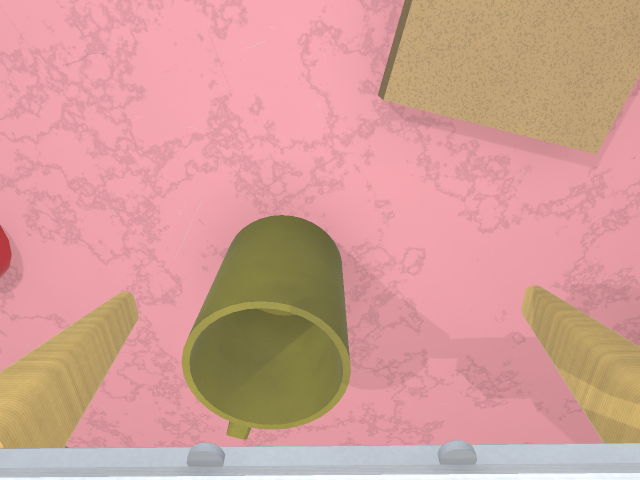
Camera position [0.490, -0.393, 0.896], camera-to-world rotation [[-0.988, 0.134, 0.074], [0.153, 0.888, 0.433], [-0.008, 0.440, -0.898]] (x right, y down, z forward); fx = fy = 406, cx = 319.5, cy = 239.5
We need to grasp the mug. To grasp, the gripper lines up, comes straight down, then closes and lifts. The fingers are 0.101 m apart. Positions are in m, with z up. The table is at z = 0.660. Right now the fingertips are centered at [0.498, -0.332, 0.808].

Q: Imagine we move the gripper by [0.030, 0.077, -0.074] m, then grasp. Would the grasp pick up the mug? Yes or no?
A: Yes
